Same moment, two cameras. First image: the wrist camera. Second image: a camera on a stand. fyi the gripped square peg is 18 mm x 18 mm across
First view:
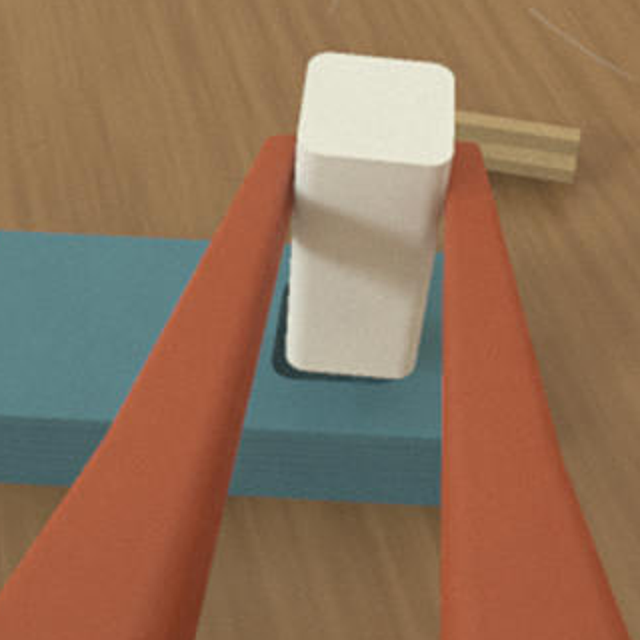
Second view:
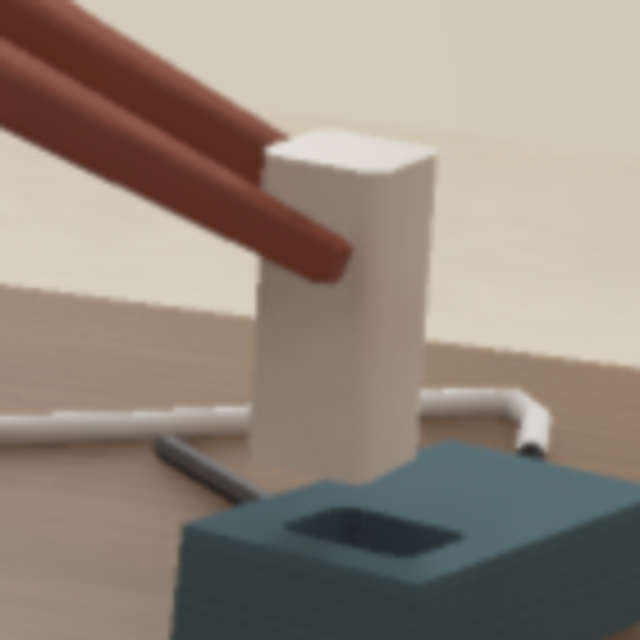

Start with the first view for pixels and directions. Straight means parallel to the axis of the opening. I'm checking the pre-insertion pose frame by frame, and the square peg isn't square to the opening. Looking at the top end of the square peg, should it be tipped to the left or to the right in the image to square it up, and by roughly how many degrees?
To the left, about 5°

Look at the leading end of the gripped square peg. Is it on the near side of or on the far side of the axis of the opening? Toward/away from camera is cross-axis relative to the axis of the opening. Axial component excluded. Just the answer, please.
Near side

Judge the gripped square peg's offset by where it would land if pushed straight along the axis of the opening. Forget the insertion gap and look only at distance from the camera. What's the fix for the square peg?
Move it away from the camera.

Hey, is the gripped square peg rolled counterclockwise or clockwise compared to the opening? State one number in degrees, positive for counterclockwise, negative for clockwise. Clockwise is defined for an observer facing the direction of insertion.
1

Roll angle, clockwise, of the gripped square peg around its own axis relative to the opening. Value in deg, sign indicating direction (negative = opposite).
-1

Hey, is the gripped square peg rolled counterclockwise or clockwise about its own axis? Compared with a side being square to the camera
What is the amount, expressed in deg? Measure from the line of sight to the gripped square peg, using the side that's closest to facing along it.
Counterclockwise, 1 deg
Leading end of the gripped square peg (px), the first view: (354, 322)
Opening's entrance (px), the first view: (341, 328)
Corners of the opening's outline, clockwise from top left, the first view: (285, 275), (409, 281), (401, 385), (268, 378)
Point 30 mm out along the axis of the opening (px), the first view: (335, 191)
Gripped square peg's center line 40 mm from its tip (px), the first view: (377, 118)
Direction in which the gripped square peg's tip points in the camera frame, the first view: [-0.11, 0.71, 0.70]
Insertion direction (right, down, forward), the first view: [-0.02, 0.71, 0.70]
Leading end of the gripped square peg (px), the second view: (331, 456)
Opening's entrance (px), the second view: (374, 531)
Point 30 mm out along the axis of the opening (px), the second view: (398, 311)
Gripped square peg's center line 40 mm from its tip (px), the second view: (350, 164)
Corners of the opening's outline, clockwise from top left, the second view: (272, 527), (344, 503), (474, 535), (405, 560)
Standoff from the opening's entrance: 9 mm
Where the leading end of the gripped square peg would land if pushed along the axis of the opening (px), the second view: (324, 524)
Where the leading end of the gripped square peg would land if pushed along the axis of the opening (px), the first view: (355, 361)
